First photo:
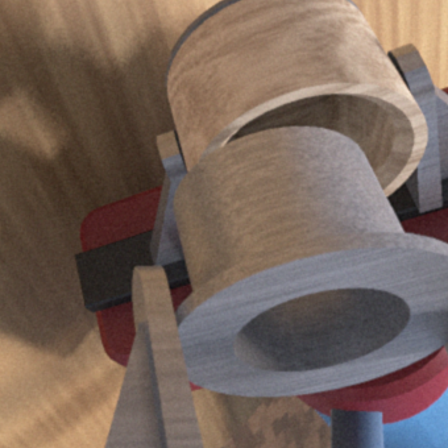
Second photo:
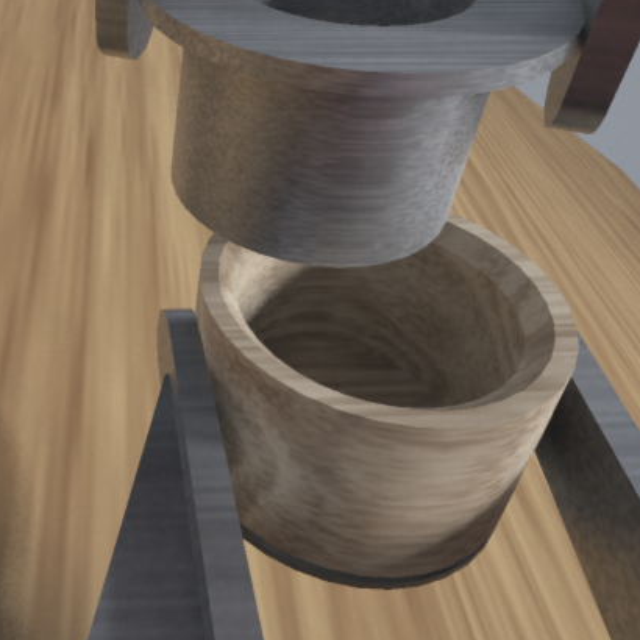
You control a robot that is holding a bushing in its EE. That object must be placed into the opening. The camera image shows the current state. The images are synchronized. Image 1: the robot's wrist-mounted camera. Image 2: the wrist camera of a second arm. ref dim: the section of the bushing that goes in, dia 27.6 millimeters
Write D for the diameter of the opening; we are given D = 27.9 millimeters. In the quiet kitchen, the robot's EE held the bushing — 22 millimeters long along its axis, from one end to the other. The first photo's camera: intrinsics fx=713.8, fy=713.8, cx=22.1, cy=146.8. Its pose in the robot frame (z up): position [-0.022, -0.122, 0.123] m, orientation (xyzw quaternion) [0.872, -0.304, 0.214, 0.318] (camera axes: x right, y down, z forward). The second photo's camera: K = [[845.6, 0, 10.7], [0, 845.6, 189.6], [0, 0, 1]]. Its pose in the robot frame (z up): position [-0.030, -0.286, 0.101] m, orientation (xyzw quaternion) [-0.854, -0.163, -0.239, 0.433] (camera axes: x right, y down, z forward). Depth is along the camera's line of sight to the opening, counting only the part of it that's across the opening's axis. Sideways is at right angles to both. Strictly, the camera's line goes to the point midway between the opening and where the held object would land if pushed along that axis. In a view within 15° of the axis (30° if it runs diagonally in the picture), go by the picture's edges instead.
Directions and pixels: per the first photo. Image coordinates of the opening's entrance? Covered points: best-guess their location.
(306, 167)

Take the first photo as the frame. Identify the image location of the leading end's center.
(268, 192)

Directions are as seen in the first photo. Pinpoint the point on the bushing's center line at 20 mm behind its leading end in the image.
(313, 316)

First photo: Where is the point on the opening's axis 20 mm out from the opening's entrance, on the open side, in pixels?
(352, 276)

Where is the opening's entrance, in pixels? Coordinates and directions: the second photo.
(377, 288)

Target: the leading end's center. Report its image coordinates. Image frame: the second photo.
(304, 181)

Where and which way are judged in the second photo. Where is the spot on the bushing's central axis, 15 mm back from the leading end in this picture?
(331, 51)

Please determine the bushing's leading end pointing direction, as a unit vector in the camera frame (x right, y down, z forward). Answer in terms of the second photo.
[0.03, 0.81, 0.58]

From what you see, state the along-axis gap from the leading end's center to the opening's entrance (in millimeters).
8.1 mm

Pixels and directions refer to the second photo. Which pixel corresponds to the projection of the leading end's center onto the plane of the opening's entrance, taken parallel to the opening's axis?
(292, 241)

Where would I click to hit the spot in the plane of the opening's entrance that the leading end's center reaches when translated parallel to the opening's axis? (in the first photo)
(253, 151)

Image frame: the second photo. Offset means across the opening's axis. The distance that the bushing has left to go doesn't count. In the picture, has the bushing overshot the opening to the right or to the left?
It has overshot to the left.

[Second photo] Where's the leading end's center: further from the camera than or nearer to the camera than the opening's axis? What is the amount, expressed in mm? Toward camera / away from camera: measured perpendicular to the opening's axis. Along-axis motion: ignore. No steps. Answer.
further, 4.5 mm

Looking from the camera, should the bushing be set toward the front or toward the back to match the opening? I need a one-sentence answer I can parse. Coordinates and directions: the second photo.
It should be set toward the front.

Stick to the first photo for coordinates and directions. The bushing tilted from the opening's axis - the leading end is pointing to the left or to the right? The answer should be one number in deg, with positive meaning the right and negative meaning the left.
0
